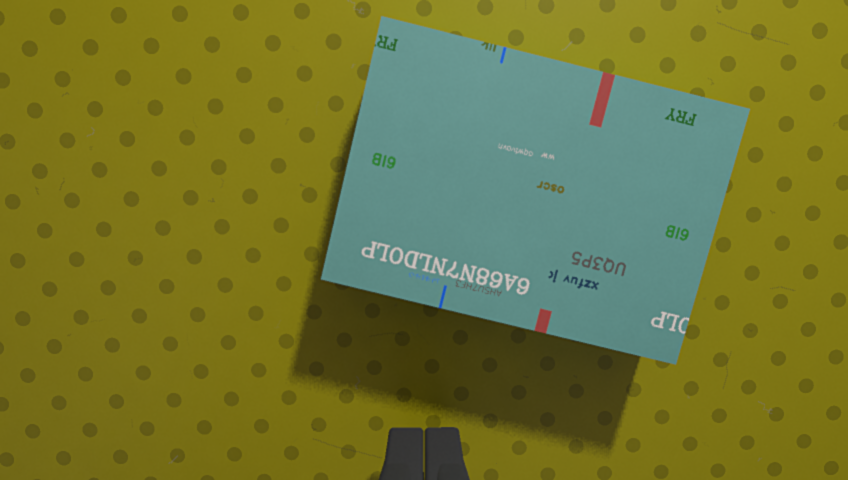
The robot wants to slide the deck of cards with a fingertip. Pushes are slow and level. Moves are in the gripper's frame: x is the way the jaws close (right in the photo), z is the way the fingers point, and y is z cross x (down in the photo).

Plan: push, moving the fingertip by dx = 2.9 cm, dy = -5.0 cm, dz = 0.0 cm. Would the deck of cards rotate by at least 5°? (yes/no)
yes

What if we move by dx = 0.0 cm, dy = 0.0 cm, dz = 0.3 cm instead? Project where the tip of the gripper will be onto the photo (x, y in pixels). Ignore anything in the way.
(424, 445)

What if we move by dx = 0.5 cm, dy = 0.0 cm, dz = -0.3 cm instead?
(444, 455)

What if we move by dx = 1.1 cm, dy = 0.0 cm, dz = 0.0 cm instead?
(466, 450)
